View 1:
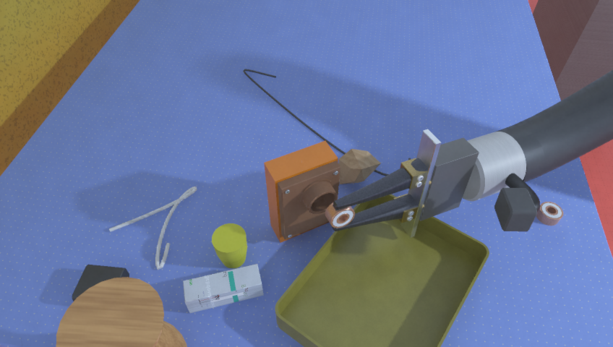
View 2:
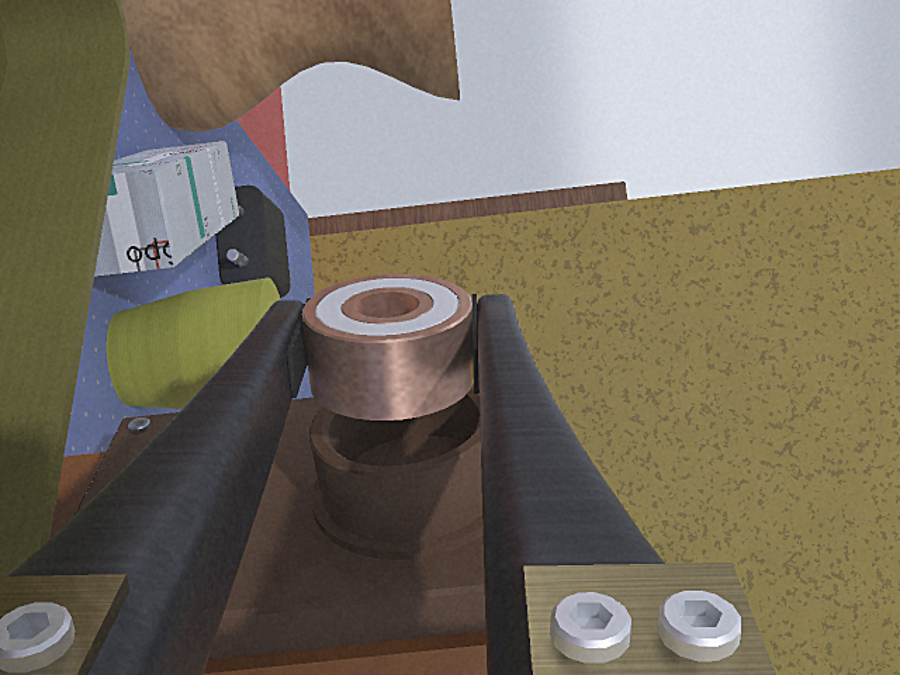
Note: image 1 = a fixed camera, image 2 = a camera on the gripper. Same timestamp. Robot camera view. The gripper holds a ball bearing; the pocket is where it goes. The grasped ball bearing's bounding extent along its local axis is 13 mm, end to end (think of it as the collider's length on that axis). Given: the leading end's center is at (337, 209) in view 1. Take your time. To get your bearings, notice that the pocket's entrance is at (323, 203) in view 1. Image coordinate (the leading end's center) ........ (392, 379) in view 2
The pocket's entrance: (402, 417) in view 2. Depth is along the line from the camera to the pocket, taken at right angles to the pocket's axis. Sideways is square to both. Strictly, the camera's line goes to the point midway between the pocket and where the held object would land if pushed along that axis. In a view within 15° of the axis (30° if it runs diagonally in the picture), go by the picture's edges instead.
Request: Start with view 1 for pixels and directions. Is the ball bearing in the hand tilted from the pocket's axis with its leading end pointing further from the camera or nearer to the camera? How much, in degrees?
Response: Further, 5.1°
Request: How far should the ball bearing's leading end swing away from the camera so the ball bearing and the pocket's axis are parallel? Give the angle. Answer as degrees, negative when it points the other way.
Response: -5.1
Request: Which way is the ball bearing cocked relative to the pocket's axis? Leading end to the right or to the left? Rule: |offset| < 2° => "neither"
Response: neither
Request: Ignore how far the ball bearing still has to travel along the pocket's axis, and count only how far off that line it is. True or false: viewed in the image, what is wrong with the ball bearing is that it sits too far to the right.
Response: True
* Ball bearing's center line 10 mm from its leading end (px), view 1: (341, 216)
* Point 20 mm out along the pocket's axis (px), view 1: (333, 218)
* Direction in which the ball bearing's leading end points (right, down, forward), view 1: [-0.40, -0.64, 0.65]
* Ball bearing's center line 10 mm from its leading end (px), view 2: (388, 319)
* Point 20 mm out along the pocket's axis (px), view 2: (385, 311)
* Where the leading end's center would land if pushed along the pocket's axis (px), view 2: (403, 444)
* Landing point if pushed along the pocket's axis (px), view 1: (330, 200)
